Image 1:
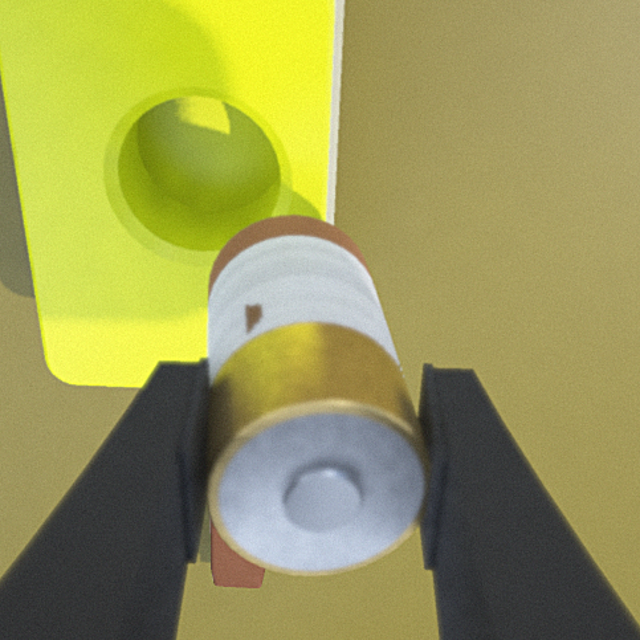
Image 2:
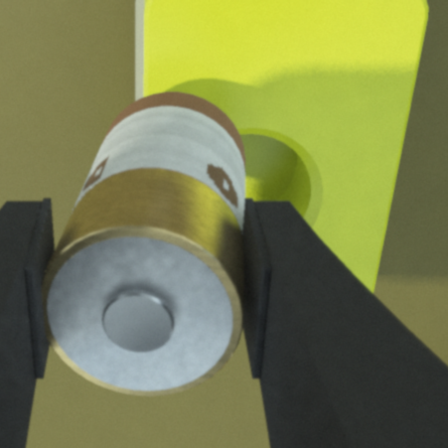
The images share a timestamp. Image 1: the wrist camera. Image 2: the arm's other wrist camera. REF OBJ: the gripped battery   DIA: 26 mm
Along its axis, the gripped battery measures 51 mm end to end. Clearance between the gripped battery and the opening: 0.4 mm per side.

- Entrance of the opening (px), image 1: (198,182)
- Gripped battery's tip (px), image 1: (289,288)
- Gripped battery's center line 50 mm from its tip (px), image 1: (322,496)
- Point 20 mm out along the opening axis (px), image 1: (180,234)
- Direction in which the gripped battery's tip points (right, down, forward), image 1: [-0.10, -0.54, 0.84]
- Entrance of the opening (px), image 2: (246,200)
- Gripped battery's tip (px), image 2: (173,160)
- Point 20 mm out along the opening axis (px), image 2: (258,248)
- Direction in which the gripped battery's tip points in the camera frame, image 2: [0.11, -0.52, 0.85]
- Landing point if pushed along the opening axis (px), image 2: (171,138)
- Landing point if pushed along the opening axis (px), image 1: (292,258)

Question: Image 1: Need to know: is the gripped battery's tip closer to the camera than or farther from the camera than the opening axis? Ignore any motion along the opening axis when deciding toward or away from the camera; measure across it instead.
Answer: Farther

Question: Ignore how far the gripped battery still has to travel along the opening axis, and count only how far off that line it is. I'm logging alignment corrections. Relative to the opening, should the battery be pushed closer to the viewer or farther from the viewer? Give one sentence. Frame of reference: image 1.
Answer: It should be pushed closer to the viewer.

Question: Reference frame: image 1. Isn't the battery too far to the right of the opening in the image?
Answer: Yes

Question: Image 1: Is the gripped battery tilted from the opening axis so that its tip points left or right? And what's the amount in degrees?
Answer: Left, 6°

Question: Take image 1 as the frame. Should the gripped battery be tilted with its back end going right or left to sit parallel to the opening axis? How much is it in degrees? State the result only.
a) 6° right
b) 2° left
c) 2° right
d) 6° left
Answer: d

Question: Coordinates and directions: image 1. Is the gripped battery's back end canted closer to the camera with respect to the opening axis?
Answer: Yes

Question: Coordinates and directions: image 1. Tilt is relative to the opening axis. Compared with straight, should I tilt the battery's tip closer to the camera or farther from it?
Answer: Closer to the camera.

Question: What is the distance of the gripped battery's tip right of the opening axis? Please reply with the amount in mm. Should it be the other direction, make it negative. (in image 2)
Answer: -12.5

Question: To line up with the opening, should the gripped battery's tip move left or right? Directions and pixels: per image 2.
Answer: Right
